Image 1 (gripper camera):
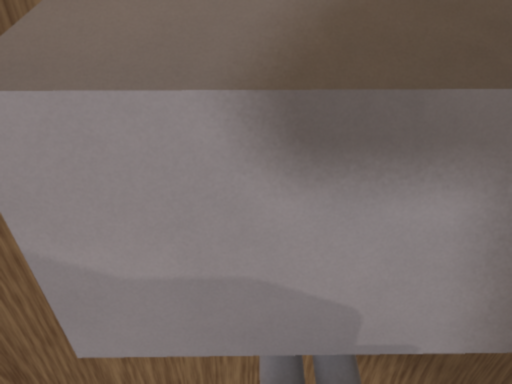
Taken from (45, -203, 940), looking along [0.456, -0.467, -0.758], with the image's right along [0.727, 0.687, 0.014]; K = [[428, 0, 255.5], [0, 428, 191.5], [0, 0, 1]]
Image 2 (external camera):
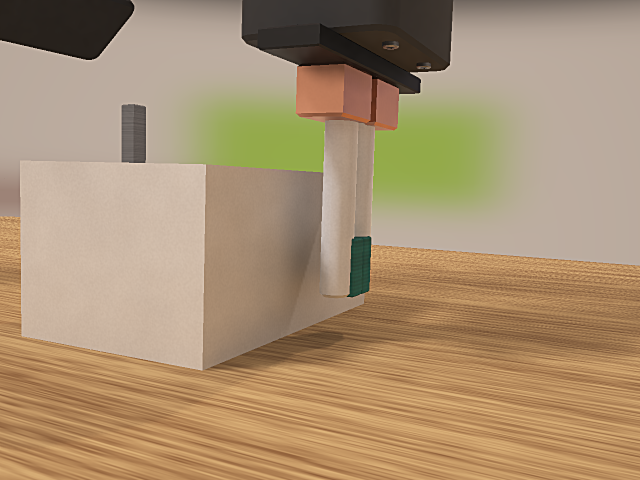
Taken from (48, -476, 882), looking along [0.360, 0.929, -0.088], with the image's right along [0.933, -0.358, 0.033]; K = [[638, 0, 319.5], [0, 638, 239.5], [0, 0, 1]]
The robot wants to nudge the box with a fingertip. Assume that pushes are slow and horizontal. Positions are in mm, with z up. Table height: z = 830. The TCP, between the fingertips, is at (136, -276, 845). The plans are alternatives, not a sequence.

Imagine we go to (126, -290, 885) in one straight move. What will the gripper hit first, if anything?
Nothing

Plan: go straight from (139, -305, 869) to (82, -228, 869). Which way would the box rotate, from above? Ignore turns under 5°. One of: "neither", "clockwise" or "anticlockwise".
clockwise

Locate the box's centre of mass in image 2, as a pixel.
(220, 244)

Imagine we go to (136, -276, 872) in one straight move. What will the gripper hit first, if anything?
Nothing

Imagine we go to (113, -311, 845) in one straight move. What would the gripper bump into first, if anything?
Nothing

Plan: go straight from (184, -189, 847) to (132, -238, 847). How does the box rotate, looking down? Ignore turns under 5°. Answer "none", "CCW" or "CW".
CW
